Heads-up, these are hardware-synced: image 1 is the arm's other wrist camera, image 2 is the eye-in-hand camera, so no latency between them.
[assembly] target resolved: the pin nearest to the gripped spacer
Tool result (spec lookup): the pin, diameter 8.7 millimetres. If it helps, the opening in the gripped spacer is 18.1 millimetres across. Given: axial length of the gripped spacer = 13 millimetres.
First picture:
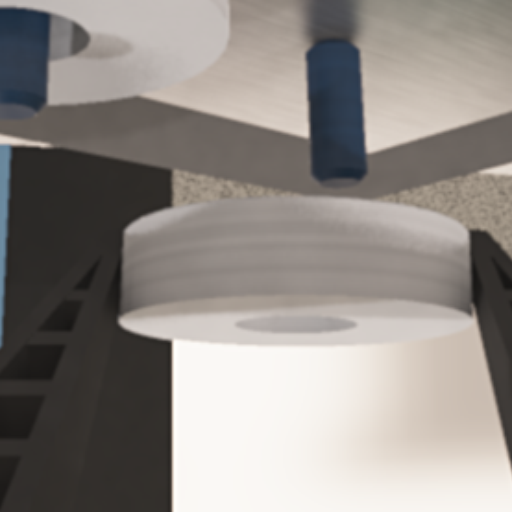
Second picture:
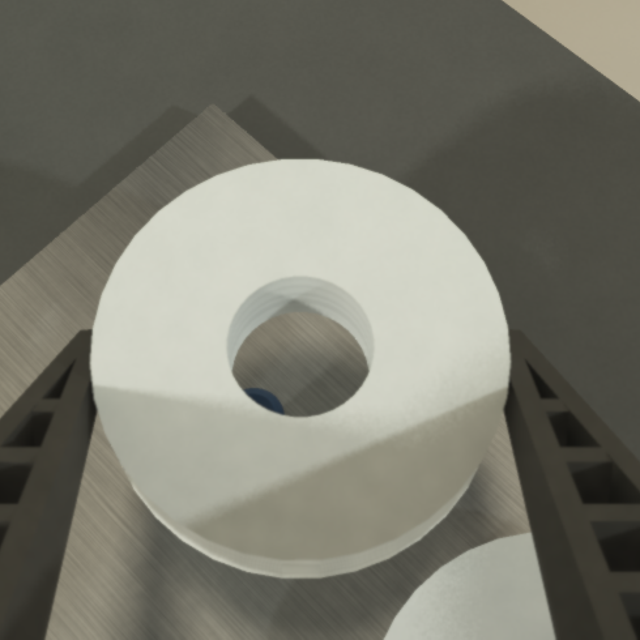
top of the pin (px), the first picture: [339, 183]
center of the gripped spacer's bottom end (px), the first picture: [296, 238]
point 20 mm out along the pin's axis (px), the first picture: [347, 317]
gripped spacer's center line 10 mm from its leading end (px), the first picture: [296, 305]
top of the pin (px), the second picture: [252, 415]
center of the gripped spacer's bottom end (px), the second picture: [300, 376]
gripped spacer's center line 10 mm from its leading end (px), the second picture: [300, 352]
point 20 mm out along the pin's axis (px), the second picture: [240, 366]
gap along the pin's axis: 7.6 mm
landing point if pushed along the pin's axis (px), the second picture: [302, 394]
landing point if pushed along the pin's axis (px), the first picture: [294, 189]

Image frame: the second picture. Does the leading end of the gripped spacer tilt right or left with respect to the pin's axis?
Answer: left

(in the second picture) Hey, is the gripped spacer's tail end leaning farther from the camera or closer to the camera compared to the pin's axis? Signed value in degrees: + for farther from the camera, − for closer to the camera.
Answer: -2

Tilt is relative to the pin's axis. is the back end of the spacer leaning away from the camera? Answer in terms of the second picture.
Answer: no

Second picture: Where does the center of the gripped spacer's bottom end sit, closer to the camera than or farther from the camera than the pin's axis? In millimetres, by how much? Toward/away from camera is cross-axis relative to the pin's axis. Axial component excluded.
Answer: farther, 1.5 mm

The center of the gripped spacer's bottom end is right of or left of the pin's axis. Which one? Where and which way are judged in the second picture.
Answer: right

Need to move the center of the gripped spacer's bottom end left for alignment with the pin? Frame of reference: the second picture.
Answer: yes
